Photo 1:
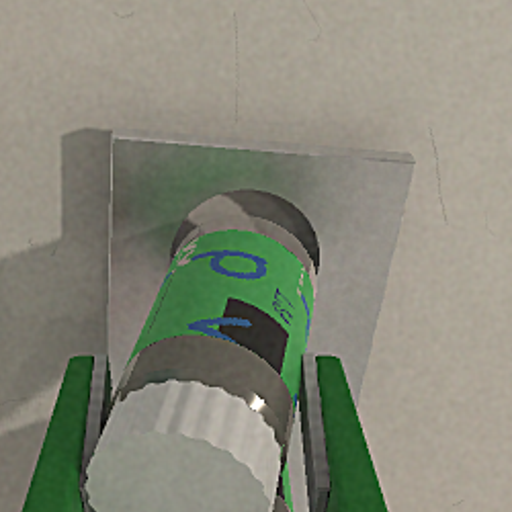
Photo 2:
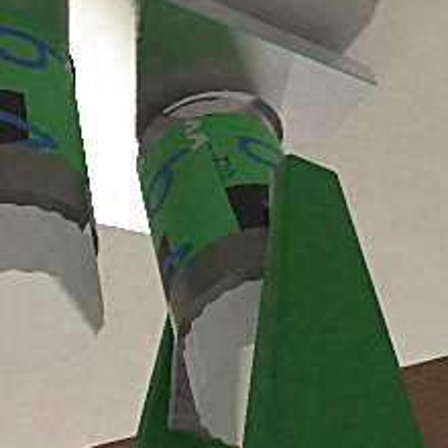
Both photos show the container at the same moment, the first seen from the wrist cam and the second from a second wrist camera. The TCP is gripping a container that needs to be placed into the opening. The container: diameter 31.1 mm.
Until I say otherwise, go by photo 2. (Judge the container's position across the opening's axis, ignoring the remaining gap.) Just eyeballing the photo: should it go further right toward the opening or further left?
It should go further right.
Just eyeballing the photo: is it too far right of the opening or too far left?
It's too far left.
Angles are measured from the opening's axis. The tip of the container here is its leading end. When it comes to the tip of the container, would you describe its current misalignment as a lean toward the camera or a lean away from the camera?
Away
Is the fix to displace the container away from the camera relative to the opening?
Yes
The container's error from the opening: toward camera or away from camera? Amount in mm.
Toward camera, 1.2 mm.
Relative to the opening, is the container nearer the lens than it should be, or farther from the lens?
Nearer
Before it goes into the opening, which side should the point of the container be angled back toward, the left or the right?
It should be angled back toward the right.
